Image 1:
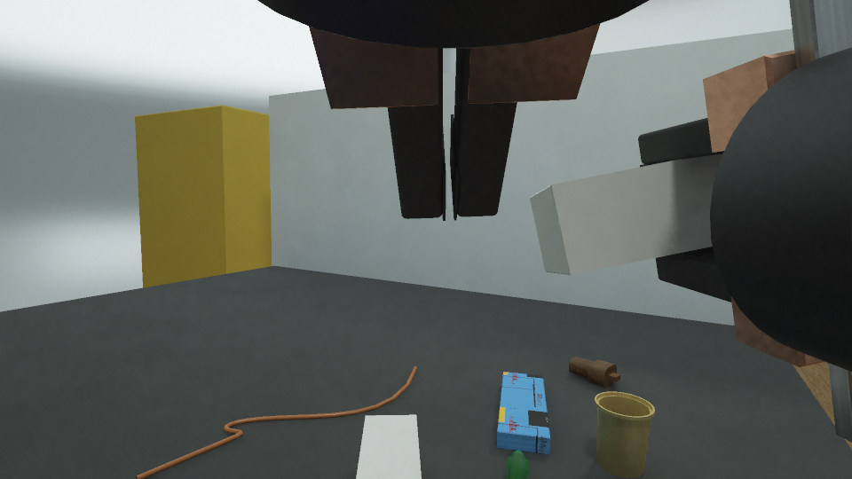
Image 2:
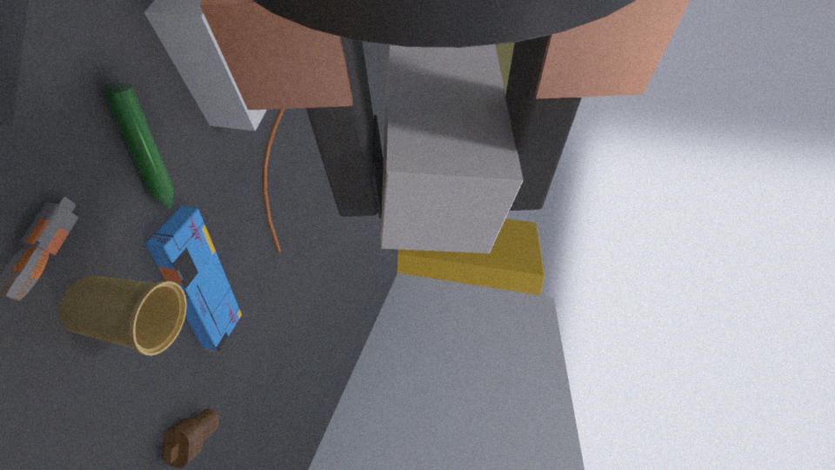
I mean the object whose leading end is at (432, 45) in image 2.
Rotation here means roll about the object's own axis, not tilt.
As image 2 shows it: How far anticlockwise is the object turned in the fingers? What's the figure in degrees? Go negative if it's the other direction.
-8
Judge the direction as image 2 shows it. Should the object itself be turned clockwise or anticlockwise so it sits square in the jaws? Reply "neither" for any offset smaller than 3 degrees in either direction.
anticlockwise
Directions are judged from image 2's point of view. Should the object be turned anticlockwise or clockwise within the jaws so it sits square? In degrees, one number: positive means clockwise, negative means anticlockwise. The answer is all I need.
-8
